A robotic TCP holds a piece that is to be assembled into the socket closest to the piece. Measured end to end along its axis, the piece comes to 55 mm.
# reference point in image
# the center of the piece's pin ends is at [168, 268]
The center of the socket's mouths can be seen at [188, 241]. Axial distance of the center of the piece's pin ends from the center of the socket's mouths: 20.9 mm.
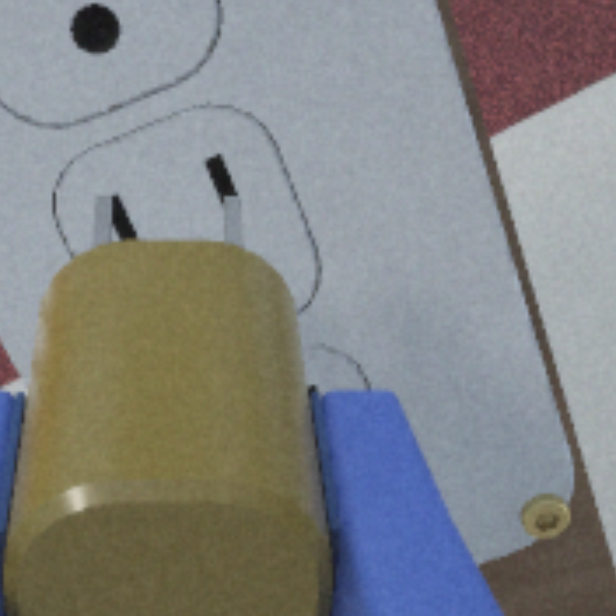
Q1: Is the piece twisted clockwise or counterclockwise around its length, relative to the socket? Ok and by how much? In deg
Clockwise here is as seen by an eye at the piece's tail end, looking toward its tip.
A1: 22.6° clockwise
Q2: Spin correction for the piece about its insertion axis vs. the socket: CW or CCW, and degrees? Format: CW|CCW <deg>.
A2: CCW 22.6
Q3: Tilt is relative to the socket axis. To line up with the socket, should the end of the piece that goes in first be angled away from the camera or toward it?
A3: away
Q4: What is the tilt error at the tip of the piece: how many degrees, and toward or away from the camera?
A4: 2.9° toward the camera
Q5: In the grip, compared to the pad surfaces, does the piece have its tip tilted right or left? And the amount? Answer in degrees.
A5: 0.0°
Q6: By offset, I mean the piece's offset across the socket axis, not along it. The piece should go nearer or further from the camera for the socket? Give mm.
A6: Further, 7 mm.
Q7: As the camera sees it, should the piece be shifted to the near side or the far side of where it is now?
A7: the far side
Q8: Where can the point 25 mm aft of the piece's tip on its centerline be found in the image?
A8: [168, 404]
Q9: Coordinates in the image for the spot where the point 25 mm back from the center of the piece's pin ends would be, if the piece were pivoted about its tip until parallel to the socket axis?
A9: [164, 392]
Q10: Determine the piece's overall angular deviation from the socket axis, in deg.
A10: 2.9
